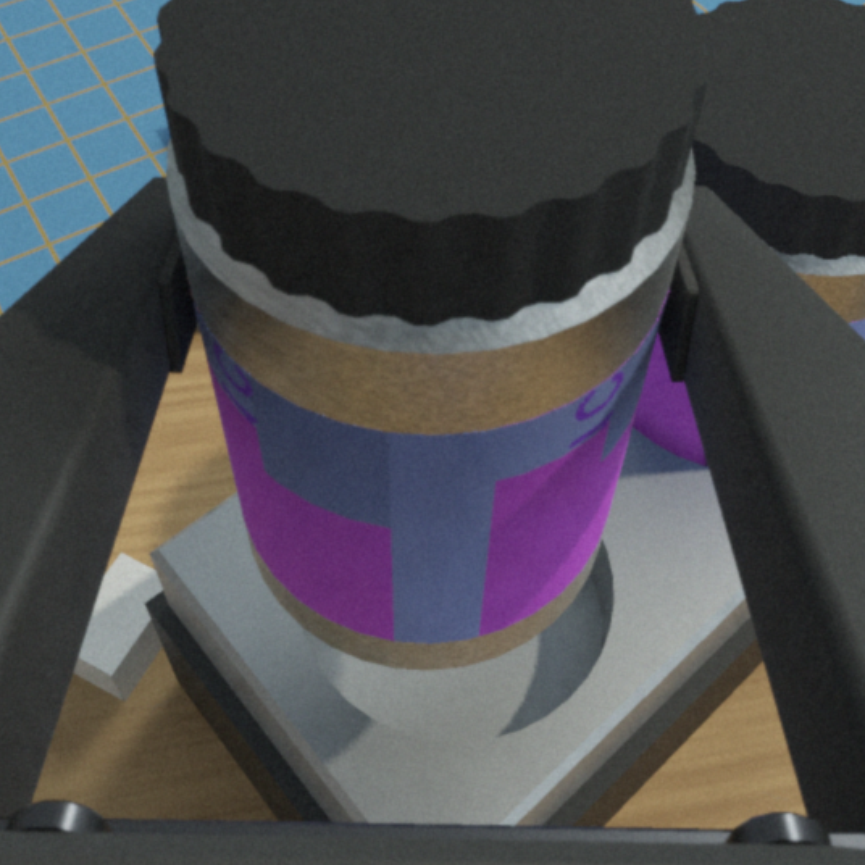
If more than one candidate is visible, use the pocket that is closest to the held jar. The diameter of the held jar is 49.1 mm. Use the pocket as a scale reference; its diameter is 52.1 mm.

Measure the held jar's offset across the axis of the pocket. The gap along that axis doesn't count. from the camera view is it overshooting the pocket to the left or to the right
to the left
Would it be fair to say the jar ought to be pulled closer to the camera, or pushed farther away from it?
pushed
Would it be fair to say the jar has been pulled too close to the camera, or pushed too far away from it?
pulled
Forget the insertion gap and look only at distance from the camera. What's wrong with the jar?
Too close to the camera.
